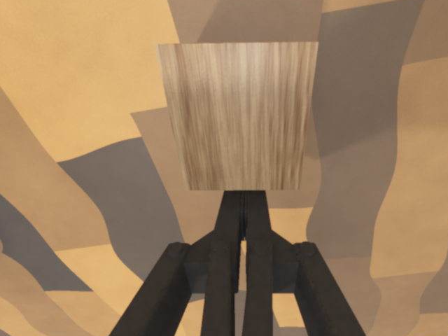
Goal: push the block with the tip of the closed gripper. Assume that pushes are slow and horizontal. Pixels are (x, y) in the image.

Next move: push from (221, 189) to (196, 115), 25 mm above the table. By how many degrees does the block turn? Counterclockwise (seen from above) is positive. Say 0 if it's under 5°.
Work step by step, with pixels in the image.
In the image, it goes mostly up.
The center of mass is at (242, 108).
The push's line passes left of the center of mass.
Pushing up, left of the center of mass, turns it clockwise.
Answer: -31
